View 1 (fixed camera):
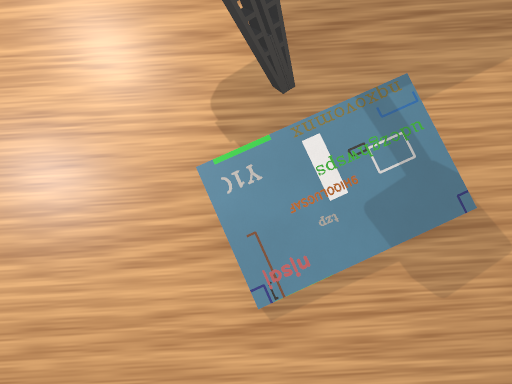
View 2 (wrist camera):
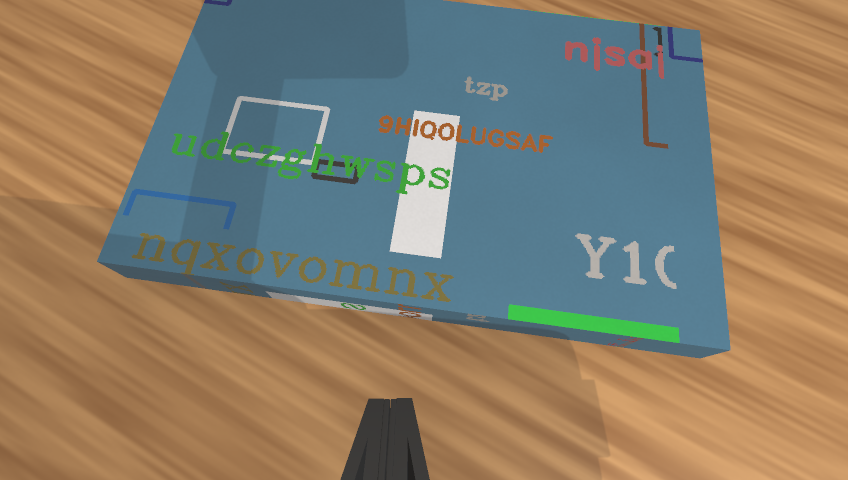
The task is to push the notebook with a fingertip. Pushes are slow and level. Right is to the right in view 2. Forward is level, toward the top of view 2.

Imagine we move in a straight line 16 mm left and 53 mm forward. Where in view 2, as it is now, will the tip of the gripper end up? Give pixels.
[337, 213]

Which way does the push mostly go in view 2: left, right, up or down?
up

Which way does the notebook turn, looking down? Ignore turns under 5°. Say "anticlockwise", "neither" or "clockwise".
clockwise
